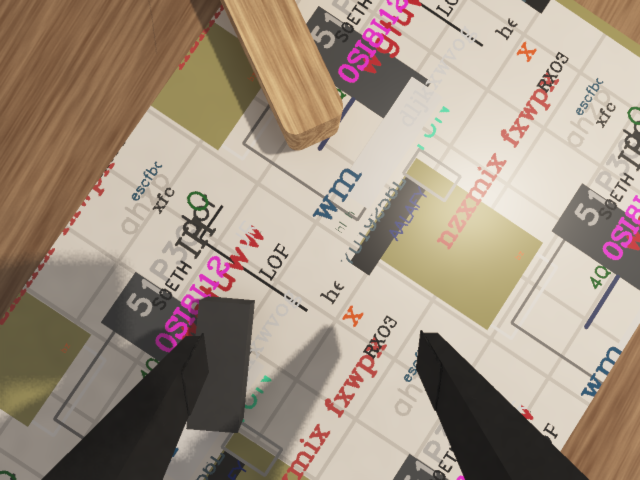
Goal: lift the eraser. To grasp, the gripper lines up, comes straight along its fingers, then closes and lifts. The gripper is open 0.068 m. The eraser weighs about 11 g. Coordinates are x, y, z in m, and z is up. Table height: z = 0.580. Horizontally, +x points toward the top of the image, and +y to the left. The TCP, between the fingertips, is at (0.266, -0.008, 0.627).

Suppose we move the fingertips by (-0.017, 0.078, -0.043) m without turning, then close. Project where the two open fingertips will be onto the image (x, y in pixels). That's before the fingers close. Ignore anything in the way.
(62, 362) and (216, 359)

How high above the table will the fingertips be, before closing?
0.005 m

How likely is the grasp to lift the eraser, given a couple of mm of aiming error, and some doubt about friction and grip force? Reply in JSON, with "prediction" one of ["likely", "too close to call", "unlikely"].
{"prediction": "unlikely"}
